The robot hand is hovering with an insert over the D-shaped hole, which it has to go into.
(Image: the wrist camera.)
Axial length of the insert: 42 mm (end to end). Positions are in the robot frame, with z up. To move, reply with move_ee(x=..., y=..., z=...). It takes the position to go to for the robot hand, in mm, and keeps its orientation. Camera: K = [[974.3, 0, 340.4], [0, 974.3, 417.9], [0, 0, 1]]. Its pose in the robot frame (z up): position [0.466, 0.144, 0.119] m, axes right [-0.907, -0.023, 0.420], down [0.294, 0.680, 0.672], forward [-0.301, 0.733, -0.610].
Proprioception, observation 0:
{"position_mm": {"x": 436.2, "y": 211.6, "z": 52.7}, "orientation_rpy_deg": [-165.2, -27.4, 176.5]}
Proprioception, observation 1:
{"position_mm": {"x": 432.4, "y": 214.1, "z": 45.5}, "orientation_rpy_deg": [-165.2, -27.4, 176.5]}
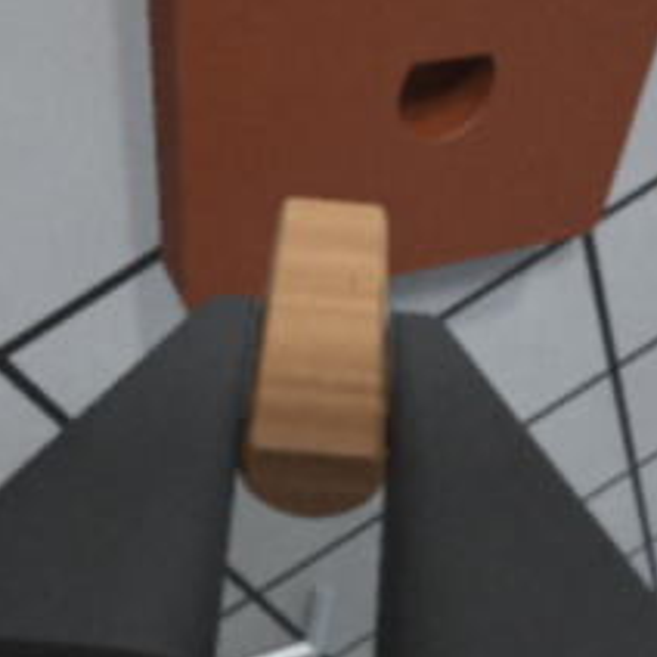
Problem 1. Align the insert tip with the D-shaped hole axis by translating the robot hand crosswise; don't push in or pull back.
move_ee(x=407.8, y=208.8, z=45.5)

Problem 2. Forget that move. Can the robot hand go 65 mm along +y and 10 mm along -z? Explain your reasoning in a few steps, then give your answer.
Now at {"x": 432.4, "y": 214.1, "z": 45.5}
Move by {"x": 0.0, "y": 65.0, "z": -10.0}
x: 432.4 + 0.0 = 432.4
y: 214.1 + 65.0 = 279.1
z: 45.5 - 10.0 = 35.5
So: move_ee(x=432.4, y=279.1, z=35.5)
